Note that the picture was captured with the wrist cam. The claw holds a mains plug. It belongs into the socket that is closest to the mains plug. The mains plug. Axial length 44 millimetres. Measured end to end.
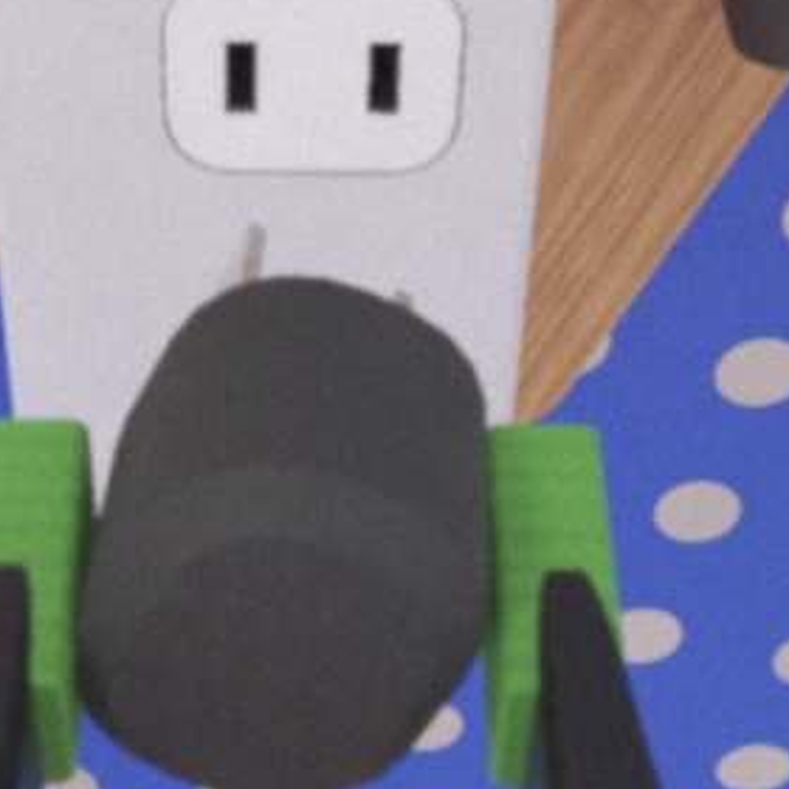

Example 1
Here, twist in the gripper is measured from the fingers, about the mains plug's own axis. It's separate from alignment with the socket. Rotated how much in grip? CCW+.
-25.7°
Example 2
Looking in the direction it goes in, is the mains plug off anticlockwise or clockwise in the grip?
clockwise
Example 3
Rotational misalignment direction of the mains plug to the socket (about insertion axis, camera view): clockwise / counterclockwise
clockwise
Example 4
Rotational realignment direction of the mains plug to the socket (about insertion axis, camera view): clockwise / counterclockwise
counterclockwise
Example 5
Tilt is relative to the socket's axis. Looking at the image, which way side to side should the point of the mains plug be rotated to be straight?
Left
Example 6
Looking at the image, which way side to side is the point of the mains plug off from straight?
Right
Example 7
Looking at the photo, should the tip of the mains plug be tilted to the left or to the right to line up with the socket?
To the left.
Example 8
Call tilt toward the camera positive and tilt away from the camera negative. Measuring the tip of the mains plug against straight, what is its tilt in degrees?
-6.5°
